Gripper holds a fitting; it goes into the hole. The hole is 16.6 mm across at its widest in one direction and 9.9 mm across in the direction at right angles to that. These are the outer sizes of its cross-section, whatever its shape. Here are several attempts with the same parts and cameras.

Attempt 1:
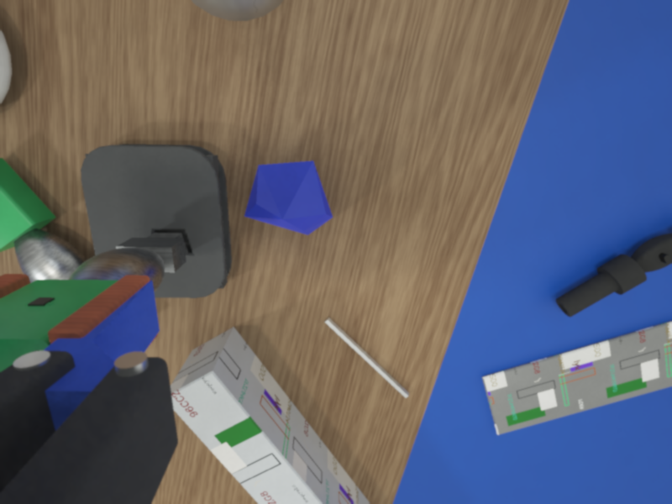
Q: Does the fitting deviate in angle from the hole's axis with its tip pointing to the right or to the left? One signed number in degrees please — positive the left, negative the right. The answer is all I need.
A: 0
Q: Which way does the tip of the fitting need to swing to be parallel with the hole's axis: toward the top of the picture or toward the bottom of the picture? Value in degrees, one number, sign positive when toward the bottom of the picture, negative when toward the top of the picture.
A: 0
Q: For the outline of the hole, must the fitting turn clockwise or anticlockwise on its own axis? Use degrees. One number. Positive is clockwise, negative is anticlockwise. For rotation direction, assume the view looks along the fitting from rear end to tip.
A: 0
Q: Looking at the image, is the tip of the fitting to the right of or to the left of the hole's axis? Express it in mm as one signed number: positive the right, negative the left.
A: 0.0
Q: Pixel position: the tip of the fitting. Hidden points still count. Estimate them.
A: (169, 242)

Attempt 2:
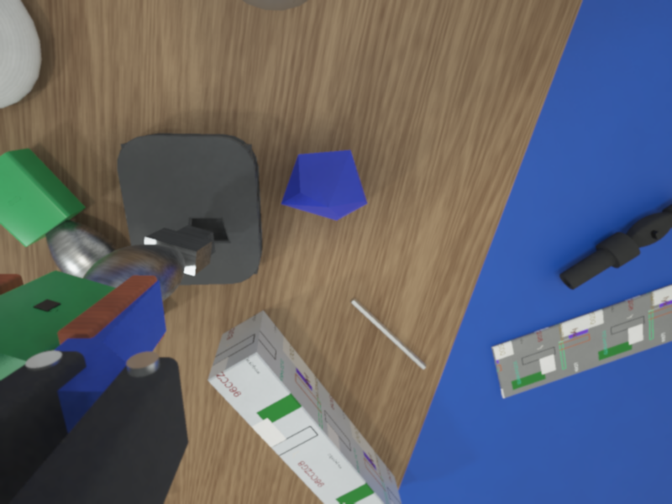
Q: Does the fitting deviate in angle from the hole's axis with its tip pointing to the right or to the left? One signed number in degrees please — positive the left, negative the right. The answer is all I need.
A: -15
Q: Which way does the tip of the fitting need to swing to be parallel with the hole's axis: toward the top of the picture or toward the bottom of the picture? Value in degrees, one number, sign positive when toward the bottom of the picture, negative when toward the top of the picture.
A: -1
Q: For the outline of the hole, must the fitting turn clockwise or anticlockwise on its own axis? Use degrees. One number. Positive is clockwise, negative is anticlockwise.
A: -11
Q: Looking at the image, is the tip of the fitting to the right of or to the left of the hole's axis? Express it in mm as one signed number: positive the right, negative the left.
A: -1.6
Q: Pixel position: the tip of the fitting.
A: (200, 237)

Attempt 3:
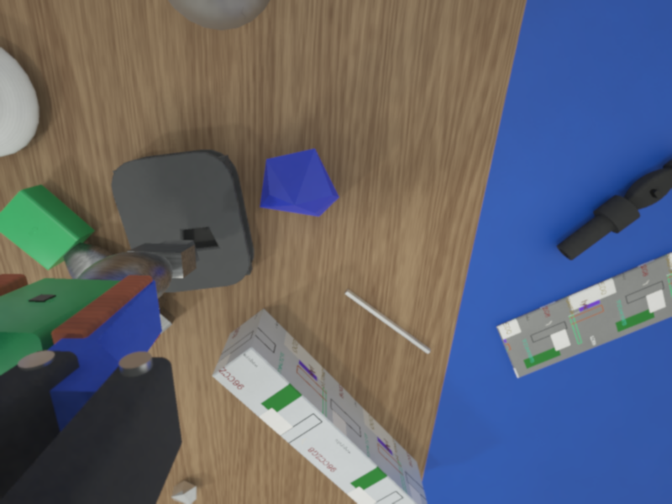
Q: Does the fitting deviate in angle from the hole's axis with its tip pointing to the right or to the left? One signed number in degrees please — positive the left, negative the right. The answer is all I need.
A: -4
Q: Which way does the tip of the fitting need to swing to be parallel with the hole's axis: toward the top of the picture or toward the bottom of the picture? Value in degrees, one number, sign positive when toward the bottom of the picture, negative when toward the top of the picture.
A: -6
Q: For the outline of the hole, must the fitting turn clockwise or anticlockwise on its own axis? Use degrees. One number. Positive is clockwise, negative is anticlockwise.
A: -8
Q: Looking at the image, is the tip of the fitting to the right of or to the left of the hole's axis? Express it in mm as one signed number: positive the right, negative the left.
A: -0.5
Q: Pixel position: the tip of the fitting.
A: (181, 249)

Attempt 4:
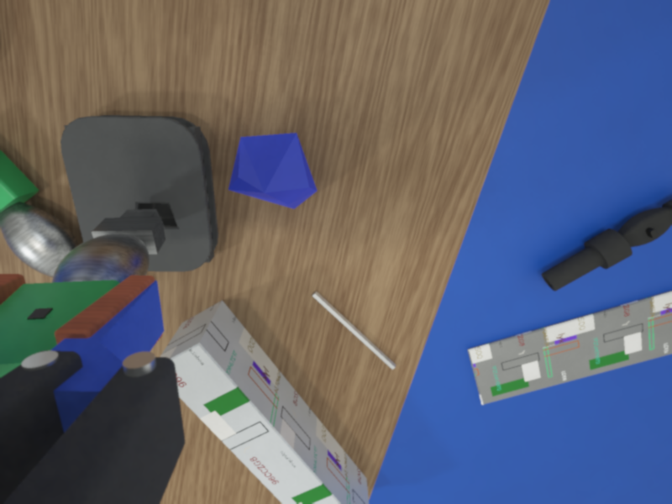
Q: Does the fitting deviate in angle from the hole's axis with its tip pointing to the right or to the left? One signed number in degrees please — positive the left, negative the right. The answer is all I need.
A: 6
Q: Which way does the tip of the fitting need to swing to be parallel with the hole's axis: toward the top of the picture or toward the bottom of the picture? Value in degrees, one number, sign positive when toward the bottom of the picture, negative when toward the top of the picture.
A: 7
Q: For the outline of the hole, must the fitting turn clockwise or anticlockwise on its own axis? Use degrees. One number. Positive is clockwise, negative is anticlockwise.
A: 0
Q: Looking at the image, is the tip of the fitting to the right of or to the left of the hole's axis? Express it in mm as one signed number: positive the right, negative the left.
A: -2.0
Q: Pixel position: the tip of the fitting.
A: (144, 218)

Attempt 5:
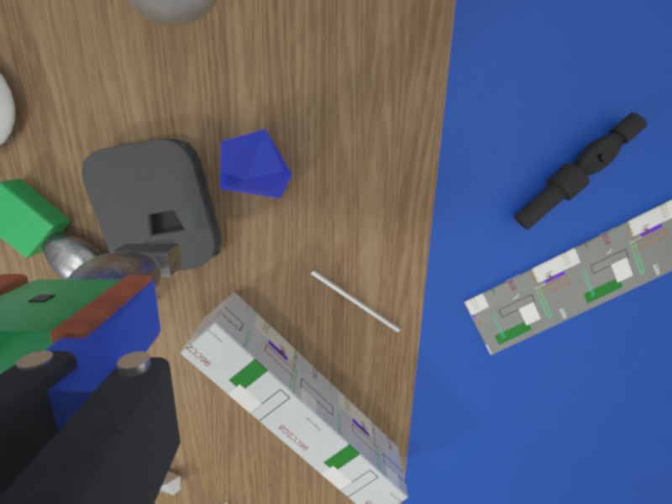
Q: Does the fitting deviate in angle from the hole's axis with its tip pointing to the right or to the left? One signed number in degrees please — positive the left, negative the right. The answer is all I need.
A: 3
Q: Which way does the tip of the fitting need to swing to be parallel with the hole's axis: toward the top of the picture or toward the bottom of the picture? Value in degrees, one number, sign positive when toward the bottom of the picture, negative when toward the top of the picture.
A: -3
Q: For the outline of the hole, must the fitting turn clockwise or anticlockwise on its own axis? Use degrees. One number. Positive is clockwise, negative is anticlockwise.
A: -11
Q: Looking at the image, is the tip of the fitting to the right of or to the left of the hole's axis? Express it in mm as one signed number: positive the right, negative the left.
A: 12.2
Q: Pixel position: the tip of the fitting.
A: (164, 248)

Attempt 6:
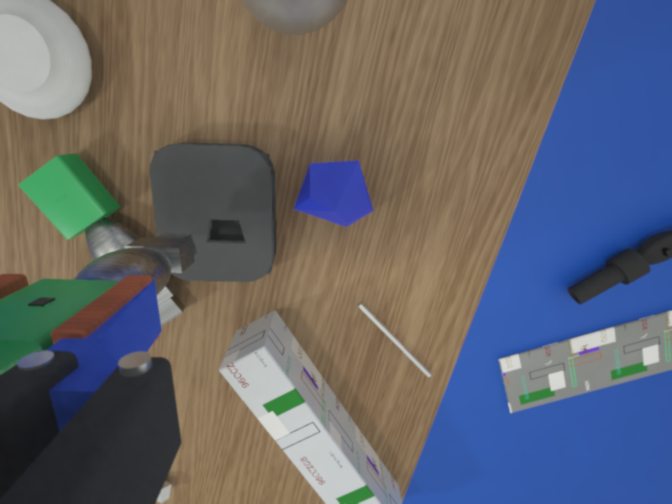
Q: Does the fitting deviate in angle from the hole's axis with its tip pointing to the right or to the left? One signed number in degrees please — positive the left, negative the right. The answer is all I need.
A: -3
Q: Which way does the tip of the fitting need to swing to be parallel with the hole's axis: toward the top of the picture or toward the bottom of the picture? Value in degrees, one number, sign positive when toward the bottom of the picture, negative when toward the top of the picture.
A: 0
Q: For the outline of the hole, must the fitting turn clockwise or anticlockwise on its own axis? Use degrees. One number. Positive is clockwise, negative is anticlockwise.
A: 1
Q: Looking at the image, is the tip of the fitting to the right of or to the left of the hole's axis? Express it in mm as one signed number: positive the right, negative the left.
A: -13.6
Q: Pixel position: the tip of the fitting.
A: (179, 242)

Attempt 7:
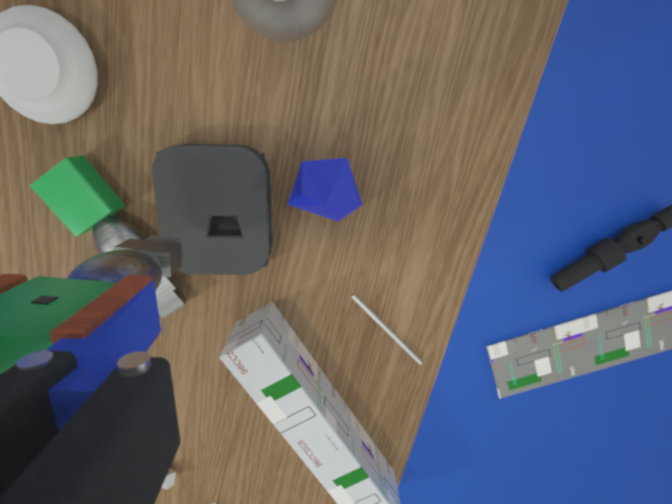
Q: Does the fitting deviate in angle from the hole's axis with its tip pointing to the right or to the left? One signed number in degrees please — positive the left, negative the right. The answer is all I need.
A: 1
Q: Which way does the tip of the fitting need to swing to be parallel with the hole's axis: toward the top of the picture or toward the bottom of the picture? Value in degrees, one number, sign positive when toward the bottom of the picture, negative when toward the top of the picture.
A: -2
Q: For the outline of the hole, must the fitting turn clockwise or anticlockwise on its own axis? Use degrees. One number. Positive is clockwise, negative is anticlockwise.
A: -5
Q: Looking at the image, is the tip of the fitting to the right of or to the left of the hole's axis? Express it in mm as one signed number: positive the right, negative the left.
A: -15.7
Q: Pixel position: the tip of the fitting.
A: (165, 245)

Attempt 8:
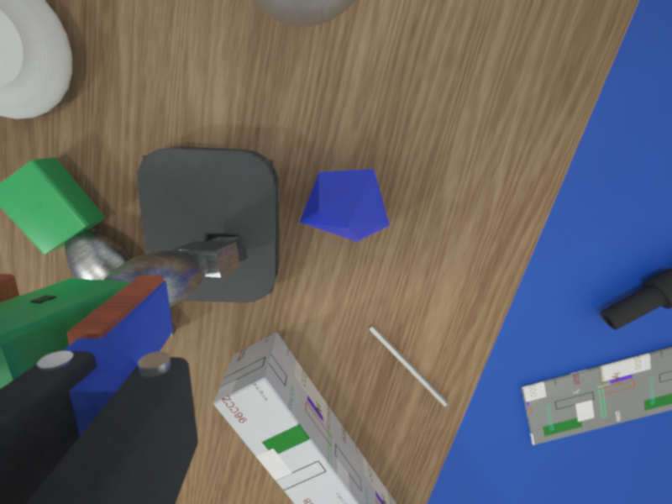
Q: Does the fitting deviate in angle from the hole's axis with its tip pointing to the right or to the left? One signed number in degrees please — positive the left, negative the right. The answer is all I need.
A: -22
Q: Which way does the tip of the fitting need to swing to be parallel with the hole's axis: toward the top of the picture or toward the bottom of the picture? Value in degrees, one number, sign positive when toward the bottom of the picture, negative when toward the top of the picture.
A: -1
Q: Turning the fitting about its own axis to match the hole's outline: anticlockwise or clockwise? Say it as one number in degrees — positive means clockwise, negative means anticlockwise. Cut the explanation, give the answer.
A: 8
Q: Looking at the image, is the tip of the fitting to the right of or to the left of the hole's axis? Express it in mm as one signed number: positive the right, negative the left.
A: 4.4
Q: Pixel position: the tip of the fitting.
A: (232, 246)
